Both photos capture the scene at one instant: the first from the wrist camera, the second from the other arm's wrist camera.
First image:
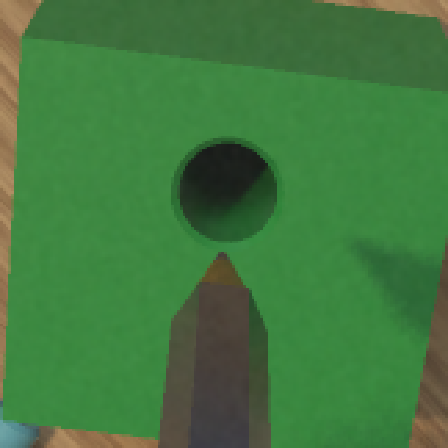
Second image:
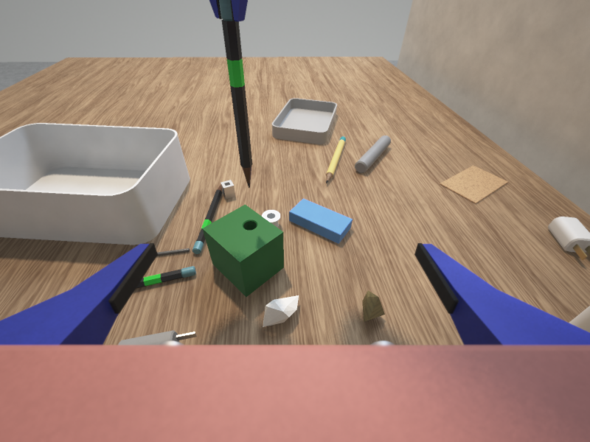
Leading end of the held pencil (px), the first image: [222, 256]
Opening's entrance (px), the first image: [227, 195]
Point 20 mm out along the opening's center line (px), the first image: [225, 239]
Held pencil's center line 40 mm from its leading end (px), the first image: [217, 389]
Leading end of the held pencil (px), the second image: [249, 187]
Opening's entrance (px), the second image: [250, 224]
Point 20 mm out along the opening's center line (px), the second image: [248, 209]
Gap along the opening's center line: 41.2 mm
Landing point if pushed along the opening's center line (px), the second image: [253, 222]
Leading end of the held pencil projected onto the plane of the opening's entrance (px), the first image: [228, 161]
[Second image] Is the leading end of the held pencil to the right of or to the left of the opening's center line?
Right
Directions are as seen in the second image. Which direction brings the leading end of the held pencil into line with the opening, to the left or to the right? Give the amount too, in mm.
Left, 3.3 mm
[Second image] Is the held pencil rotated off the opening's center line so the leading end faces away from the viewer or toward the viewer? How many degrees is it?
Away, 0.5 degrees
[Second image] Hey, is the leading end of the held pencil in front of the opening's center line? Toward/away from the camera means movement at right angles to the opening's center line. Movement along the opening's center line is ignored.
No
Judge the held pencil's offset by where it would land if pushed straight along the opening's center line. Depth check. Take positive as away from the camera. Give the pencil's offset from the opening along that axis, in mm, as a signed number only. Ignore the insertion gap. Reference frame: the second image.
+2.8
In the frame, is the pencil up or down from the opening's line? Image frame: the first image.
It's up from the line in the frame.
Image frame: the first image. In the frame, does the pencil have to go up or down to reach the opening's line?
It has to go down in the frame.
